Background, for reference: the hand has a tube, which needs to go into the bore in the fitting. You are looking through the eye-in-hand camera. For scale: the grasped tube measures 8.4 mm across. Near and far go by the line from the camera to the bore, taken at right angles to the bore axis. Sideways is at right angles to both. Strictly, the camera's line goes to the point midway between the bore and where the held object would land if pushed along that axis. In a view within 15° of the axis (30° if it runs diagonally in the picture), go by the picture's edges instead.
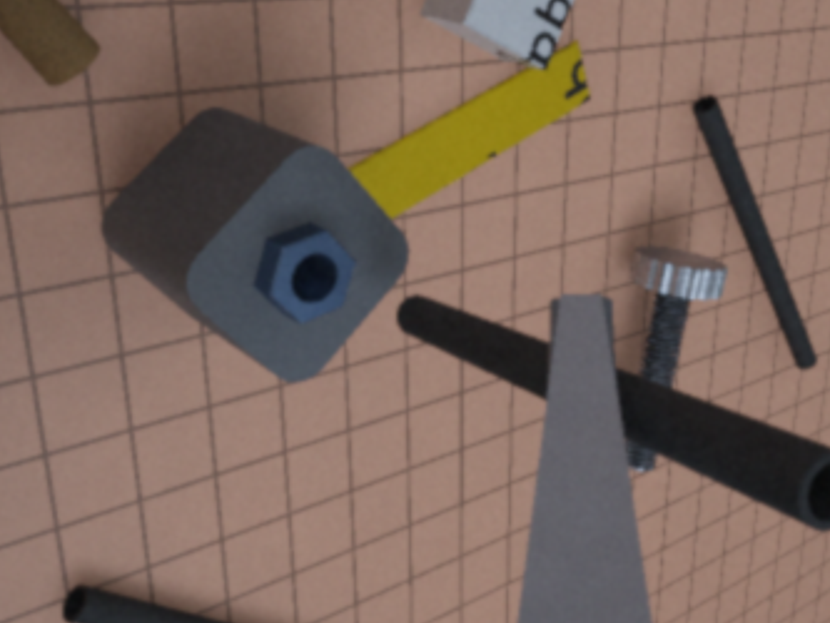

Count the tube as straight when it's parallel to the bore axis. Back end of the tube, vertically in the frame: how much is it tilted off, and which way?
2°, up

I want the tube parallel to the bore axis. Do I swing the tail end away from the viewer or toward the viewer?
away

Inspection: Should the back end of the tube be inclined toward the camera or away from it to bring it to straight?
The back end should be inclined 20° away from the camera.

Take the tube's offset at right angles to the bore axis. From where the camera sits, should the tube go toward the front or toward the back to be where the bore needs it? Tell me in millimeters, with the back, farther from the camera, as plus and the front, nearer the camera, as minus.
-20.8 mm

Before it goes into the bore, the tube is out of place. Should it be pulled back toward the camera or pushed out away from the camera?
Pulled back
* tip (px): (416, 315)
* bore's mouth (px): (314, 278)
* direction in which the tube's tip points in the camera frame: [-0.47, -0.14, 0.87]
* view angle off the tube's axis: 21 deg

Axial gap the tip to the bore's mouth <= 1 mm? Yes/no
no
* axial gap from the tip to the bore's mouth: 0.64 cm
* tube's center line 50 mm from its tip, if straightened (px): (585, 405)
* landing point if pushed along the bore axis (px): (397, 305)
